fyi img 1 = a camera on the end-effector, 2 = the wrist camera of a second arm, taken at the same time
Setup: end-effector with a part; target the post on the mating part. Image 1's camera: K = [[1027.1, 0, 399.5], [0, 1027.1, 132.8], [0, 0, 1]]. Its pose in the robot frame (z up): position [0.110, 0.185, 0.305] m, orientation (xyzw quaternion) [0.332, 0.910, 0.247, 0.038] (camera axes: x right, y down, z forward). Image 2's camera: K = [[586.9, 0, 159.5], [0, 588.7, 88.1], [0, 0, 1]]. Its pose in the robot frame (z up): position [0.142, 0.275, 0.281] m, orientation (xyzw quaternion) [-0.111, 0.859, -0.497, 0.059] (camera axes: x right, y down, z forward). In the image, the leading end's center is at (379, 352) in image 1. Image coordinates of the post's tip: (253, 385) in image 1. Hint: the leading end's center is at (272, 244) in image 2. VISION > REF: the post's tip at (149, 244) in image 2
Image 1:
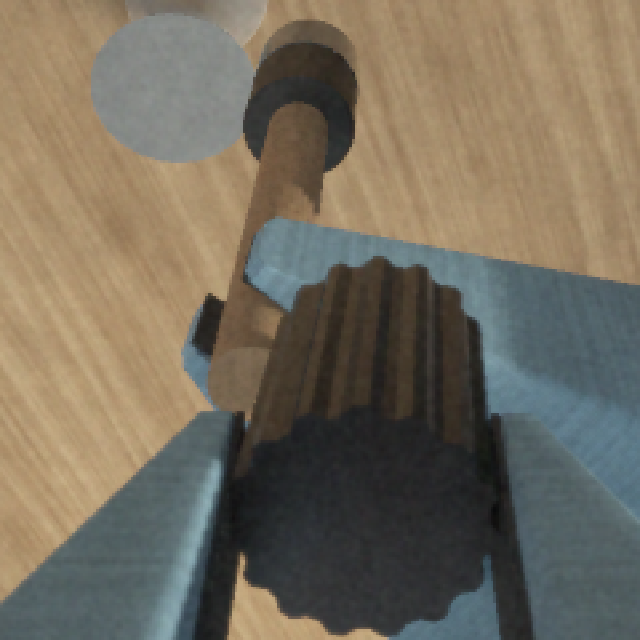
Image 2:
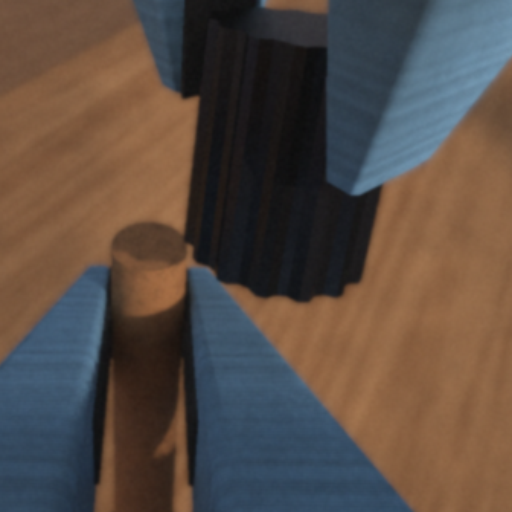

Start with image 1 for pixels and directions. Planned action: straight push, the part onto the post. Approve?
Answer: No. Swing the part's rear end 4 degrees right and 6 degrees to the far side, pivoting on its leading end. Move the part 10 mm left and 8 mm to the far side. Then push it straight on.
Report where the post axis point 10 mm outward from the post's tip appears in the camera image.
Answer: (239, 464)
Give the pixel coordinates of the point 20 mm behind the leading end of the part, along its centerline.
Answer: (363, 509)
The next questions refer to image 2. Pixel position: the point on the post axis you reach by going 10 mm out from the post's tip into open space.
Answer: (150, 164)
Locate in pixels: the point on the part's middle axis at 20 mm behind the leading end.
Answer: (305, 44)
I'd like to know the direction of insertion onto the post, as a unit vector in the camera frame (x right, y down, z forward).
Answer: [-0.02, 0.91, 0.40]
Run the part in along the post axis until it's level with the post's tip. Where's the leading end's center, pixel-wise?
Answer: (267, 280)
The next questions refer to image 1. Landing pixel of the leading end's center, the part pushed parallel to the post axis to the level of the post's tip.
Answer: (379, 322)
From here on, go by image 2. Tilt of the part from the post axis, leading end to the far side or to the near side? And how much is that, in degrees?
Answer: near side, 7 degrees
